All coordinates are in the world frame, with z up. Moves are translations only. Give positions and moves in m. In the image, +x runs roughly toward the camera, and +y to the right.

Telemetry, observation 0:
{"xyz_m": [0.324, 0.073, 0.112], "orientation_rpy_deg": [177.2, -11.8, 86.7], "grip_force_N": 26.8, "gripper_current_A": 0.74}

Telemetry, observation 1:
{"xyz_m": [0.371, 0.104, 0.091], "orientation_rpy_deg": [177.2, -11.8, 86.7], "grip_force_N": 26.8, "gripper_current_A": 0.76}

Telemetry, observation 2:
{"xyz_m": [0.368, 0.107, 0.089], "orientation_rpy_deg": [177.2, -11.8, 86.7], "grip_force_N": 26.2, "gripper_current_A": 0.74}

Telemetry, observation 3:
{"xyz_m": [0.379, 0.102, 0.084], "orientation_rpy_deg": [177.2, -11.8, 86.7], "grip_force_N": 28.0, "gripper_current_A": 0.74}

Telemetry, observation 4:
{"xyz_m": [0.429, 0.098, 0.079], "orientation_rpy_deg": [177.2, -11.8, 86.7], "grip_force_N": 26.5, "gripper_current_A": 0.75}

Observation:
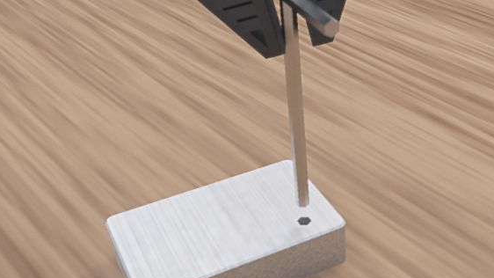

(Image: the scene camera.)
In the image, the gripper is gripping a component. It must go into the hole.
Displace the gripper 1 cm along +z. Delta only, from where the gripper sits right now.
[0.000, 0.000, 0.010]
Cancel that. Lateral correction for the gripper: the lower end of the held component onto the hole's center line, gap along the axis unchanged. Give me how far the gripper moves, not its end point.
[0.000, 0.000, 0.000]
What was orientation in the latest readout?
[177.2, -11.8, 86.7]
